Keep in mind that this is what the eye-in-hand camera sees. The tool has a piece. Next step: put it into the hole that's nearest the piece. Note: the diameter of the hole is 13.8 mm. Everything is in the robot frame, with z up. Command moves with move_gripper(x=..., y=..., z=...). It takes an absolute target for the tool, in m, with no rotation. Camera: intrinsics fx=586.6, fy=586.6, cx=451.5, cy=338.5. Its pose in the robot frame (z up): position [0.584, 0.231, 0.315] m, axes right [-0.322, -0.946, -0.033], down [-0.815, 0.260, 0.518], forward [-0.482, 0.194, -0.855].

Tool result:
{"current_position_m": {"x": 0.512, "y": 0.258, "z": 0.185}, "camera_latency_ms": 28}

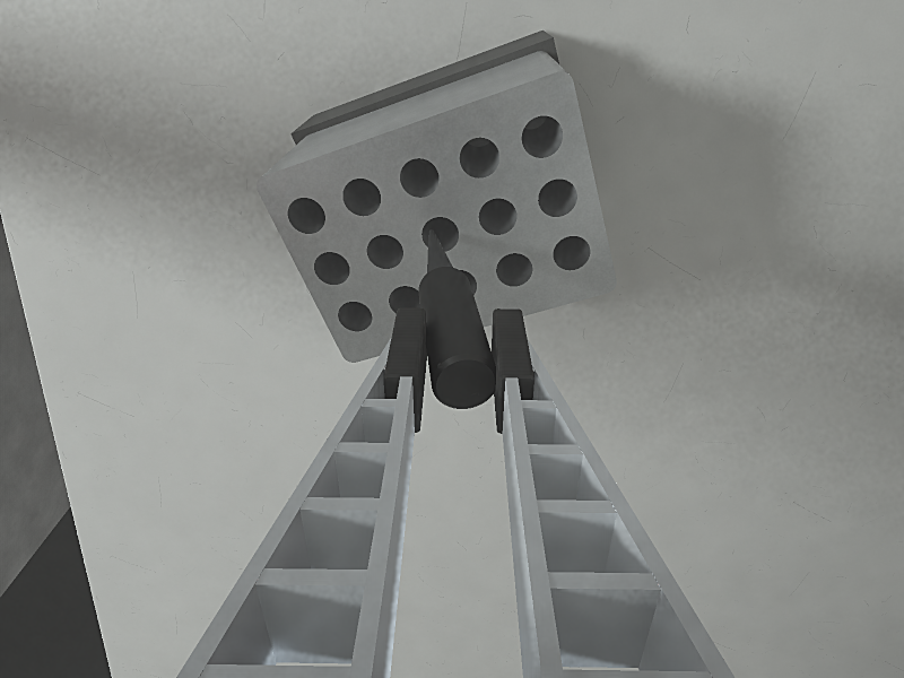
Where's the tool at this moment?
{"x": 0.512, "y": 0.258, "z": 0.185}
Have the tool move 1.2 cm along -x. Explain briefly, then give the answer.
Now at {"x": 0.512, "y": 0.258, "z": 0.185}
Move by {"x": -0.012, "y": 0.000, "z": 0.000}
x: 0.512 - 0.012 = 0.500
y: 0.258 + 0.000 = 0.258
z: 0.185 + 0.000 = 0.185
Answer: move_gripper(x=0.500, y=0.258, z=0.185)
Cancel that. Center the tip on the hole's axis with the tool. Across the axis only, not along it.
move_gripper(x=0.509, y=0.256, z=0.185)
